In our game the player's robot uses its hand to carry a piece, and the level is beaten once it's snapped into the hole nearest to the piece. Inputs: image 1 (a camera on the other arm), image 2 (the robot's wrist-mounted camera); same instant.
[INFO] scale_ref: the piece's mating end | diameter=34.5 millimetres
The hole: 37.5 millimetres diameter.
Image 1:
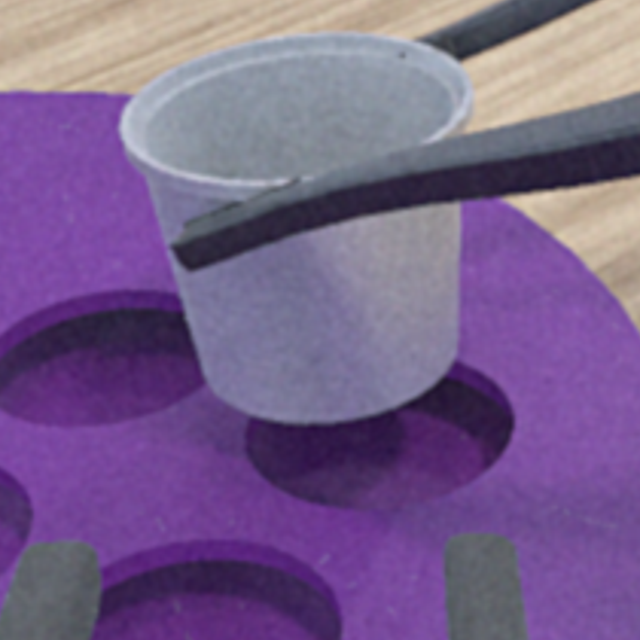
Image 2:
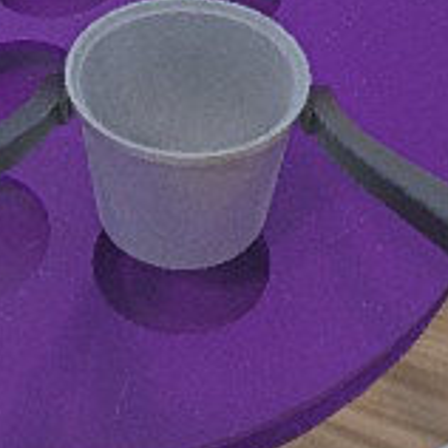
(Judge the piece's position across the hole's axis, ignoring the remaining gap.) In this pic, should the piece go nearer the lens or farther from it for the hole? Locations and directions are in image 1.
Nearer

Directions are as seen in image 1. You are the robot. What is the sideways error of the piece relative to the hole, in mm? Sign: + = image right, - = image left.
-5.5 mm

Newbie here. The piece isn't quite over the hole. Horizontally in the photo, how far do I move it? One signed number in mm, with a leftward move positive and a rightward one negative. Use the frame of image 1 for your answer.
-5.5 mm
